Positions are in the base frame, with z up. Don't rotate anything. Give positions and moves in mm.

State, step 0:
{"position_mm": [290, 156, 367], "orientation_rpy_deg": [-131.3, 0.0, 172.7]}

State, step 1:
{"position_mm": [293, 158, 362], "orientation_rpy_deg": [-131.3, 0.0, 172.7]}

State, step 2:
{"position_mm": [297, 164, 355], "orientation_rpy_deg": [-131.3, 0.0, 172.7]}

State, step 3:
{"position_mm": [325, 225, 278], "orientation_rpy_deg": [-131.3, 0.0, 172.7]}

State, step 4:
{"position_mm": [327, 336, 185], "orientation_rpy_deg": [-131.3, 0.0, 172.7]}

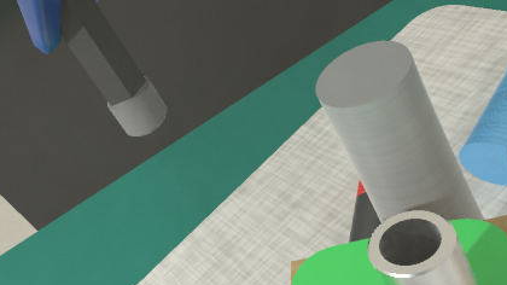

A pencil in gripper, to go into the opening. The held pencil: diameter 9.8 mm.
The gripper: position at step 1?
[293, 158, 362]
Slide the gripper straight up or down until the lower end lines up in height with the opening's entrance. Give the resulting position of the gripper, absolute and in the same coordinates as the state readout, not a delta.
[327, 336, 153]
